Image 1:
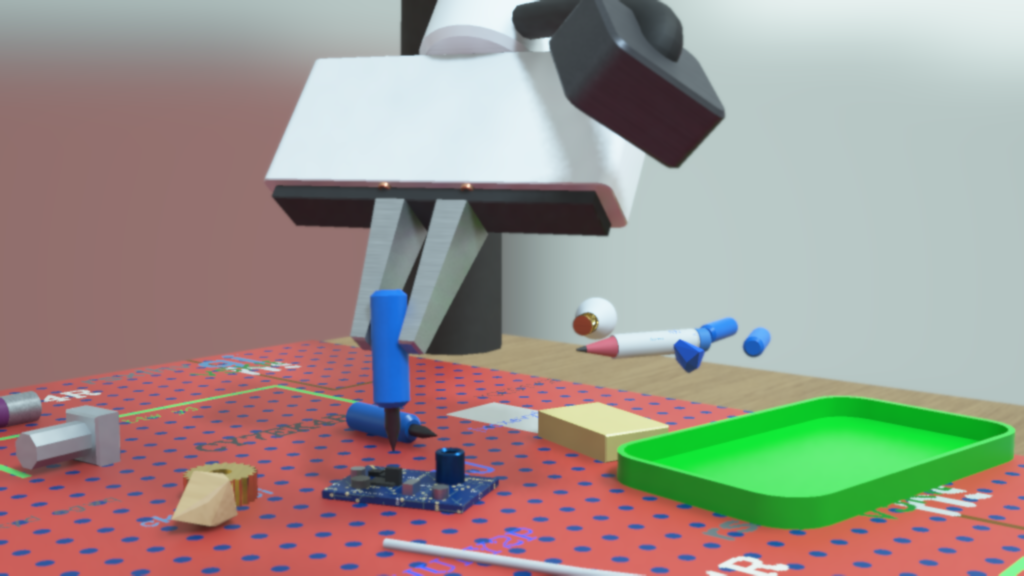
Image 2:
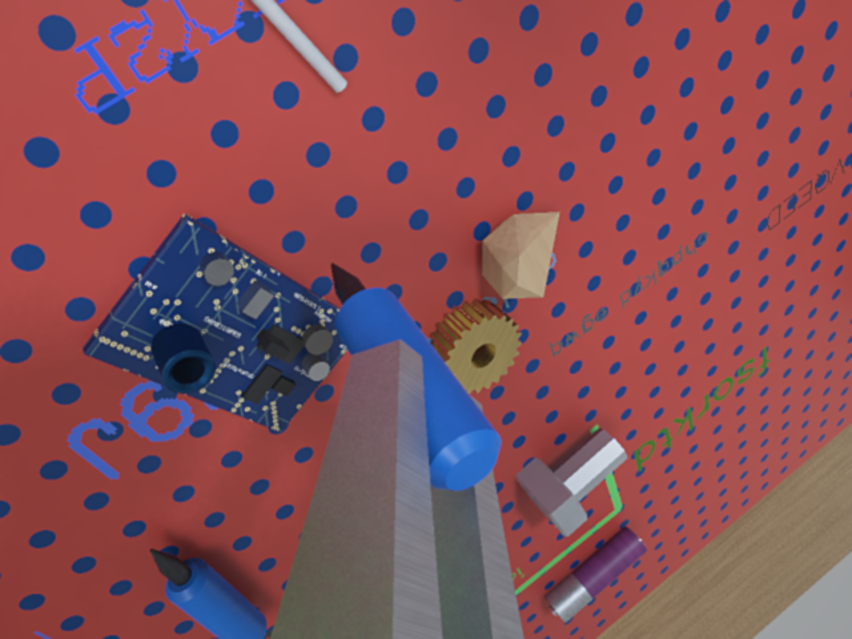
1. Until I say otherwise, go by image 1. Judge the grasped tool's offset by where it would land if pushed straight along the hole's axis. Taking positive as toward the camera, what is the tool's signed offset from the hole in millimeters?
+31.9 mm

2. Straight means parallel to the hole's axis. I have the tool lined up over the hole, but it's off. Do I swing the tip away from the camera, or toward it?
Away from the camera.

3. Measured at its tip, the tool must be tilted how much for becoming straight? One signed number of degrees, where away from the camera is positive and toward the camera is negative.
+8°

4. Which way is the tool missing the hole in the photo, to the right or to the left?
It's missing it to the left.

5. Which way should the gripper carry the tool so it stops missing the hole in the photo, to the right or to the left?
It should carry it to the right.

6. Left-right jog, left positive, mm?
-20.3 mm
